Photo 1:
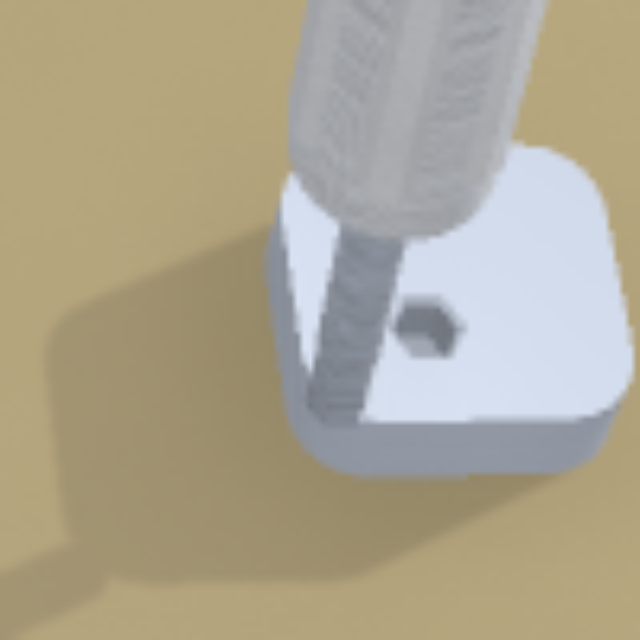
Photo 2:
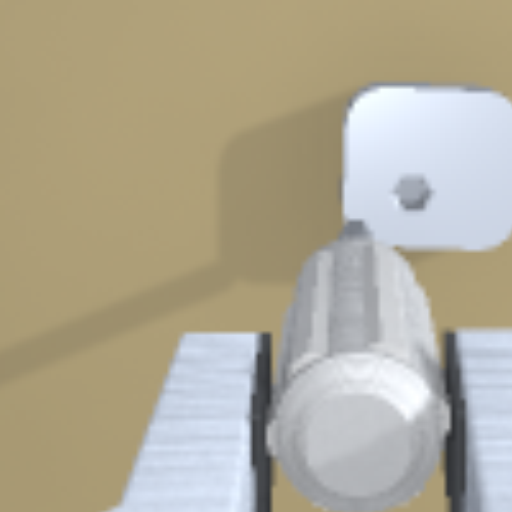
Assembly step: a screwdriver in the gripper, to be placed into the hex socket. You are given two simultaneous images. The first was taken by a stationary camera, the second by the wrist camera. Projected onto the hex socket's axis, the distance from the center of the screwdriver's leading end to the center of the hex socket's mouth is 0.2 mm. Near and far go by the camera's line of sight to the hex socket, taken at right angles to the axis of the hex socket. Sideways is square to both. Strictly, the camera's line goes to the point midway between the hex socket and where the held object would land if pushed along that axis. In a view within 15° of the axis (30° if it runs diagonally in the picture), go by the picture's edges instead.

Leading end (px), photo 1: [335, 402]
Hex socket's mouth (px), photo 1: [426, 326]
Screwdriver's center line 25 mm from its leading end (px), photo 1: [367, 258]
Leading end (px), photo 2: [355, 234]
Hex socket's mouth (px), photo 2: [412, 194]
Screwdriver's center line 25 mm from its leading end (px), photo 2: [355, 268]
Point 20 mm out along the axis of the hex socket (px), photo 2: [423, 217]
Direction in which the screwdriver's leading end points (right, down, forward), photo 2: [0.01, -0.40, 0.92]
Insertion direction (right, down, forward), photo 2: [-0.04, -0.40, 0.92]
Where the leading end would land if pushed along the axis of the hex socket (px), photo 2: [355, 234]
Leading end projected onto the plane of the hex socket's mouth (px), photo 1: [335, 403]
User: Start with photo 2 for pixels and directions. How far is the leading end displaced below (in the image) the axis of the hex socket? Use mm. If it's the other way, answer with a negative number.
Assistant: 6.6
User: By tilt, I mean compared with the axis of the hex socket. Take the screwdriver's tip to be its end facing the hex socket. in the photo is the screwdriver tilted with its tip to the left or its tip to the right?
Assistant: right
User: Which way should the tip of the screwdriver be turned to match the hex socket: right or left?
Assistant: Left
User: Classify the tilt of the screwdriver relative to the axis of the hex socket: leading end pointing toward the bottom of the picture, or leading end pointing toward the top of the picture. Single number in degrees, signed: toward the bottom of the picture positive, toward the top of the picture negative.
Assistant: 0.3
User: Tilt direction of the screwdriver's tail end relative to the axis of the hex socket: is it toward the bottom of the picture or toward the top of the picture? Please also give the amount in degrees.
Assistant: Up, 0.3 degrees
